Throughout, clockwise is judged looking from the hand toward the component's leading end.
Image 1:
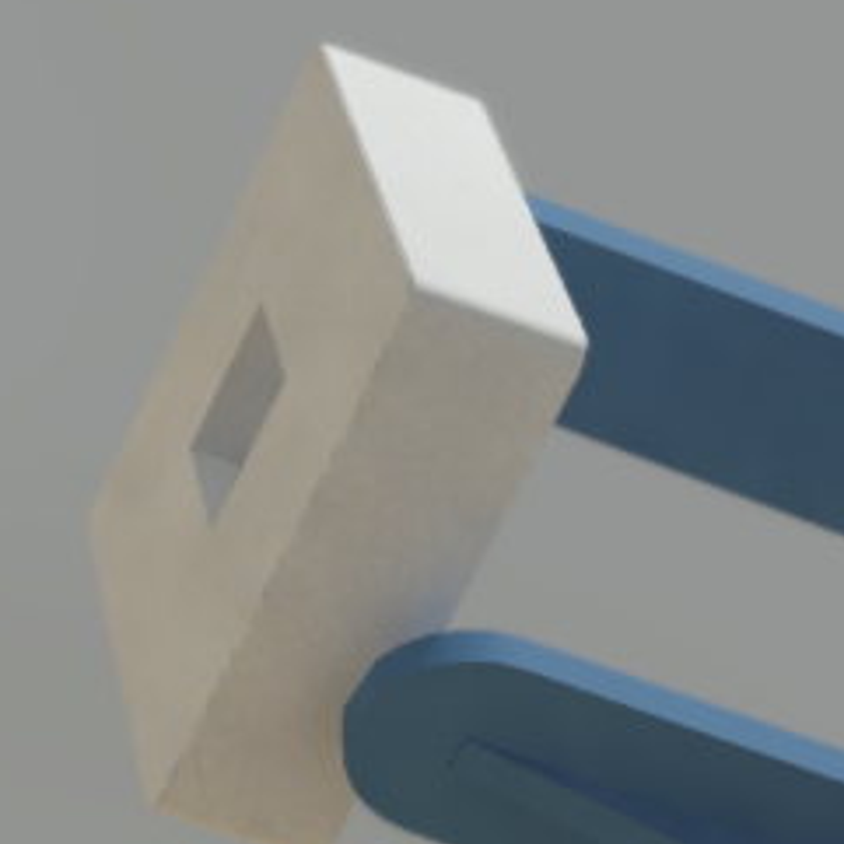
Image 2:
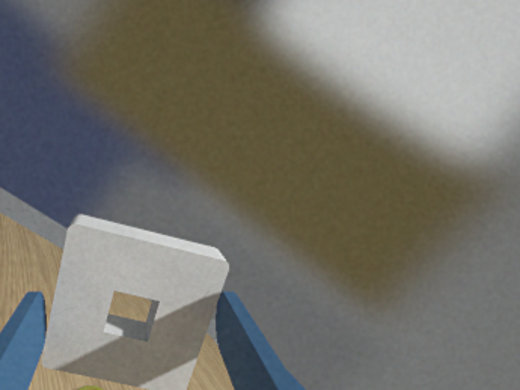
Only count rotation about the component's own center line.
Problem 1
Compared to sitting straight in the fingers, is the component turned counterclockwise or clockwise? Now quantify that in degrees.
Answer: clockwise, 14 deg

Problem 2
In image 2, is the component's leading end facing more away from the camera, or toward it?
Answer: away

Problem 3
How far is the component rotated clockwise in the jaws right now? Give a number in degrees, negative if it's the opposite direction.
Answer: 14
